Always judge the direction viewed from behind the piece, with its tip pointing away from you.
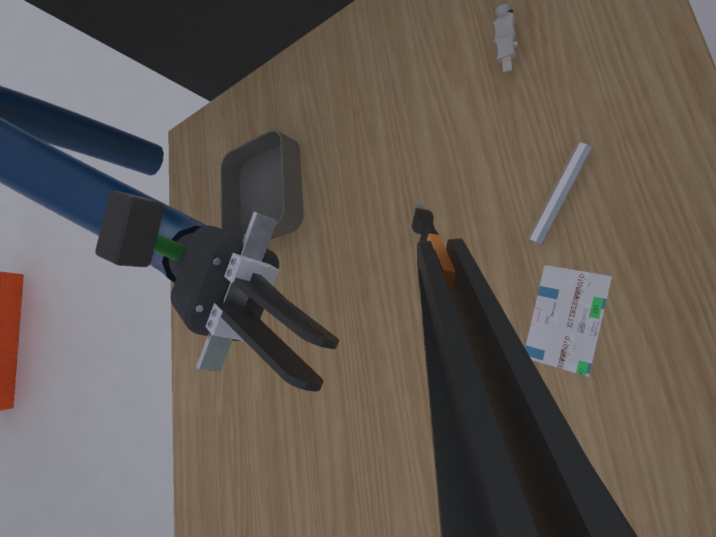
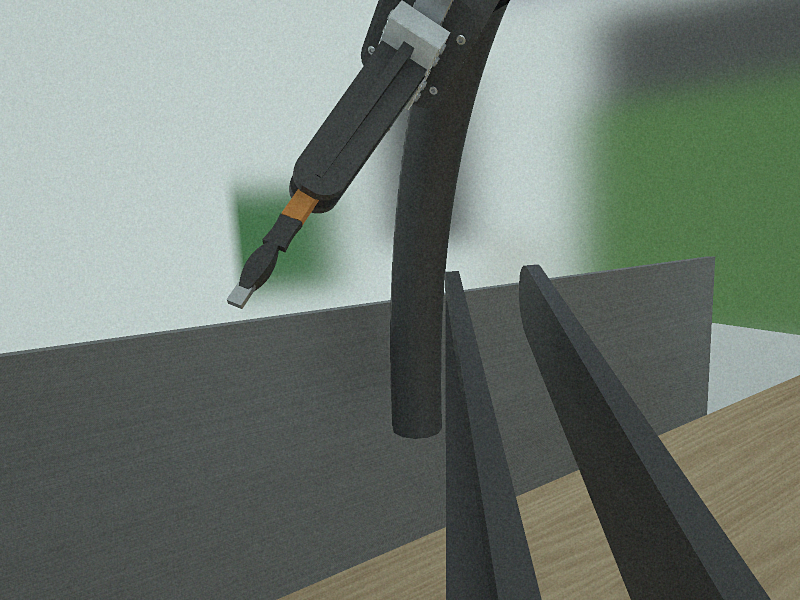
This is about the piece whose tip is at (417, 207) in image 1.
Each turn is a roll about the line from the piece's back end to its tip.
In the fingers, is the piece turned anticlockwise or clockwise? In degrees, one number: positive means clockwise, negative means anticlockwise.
15
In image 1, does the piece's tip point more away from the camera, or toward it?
Away
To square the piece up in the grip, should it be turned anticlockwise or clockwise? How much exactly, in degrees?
Anticlockwise, 15°
